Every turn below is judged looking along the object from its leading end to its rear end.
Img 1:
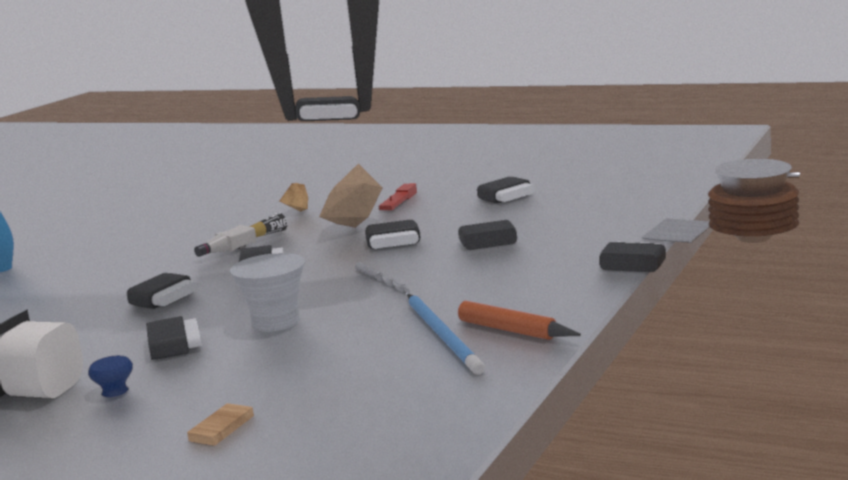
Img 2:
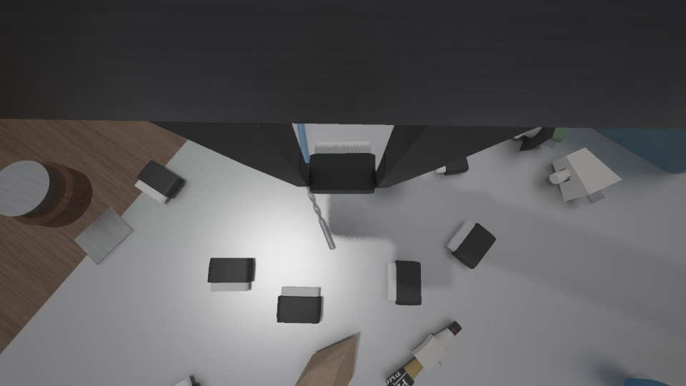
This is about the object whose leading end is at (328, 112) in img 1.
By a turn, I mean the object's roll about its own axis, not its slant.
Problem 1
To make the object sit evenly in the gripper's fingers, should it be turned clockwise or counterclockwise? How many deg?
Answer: counterclockwise, 5°

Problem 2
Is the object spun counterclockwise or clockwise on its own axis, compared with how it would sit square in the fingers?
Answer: clockwise
